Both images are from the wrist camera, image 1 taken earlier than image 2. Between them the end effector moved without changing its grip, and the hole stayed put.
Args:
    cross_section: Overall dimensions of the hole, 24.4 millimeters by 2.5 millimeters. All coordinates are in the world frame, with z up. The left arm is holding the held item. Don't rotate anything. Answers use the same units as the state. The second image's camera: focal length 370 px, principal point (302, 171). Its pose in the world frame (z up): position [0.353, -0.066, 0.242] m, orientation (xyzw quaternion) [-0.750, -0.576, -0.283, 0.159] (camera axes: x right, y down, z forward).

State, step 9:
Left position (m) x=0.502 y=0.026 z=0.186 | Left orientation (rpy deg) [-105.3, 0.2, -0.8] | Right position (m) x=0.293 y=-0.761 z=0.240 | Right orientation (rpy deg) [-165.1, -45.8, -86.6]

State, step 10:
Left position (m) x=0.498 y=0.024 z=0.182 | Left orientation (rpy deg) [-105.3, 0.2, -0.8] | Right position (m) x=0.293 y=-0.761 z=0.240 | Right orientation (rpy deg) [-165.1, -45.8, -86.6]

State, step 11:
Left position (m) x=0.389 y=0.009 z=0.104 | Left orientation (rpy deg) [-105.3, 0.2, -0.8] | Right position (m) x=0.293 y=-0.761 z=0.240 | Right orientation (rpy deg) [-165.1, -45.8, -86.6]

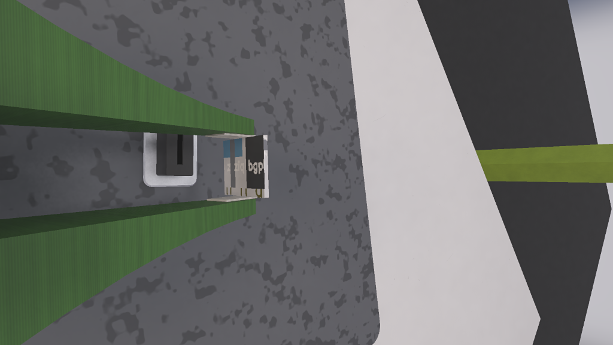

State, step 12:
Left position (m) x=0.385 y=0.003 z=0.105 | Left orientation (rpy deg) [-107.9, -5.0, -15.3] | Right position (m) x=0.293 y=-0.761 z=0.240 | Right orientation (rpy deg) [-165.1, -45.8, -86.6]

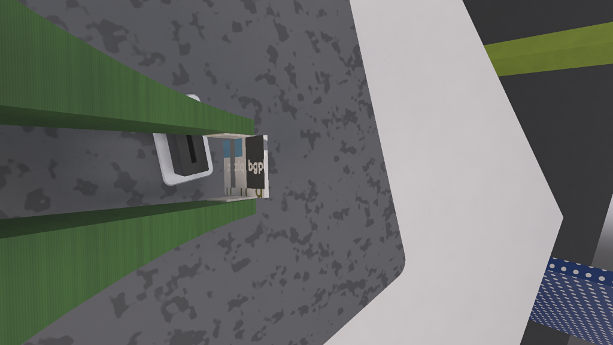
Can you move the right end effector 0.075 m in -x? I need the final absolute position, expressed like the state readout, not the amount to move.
x=0.218 y=-0.761 z=0.240
